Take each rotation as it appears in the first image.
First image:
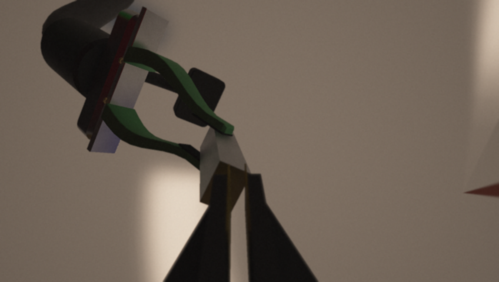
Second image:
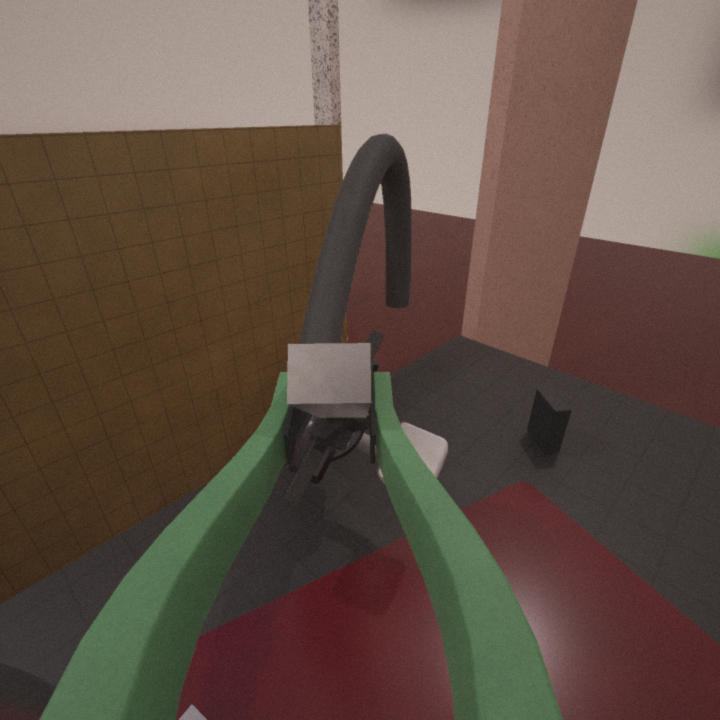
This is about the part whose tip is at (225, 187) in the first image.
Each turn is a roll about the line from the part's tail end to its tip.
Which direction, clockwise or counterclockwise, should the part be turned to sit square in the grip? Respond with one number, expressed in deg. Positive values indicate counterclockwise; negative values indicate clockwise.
1
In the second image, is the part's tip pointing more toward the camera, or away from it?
Away
